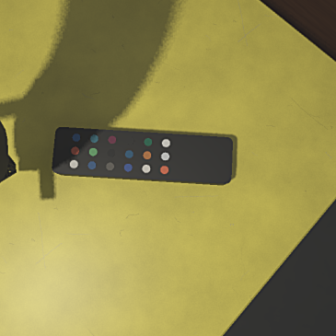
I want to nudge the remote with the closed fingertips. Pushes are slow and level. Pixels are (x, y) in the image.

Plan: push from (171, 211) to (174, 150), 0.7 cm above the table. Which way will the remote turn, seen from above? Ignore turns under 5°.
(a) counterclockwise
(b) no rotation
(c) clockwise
a

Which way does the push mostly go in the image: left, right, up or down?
up
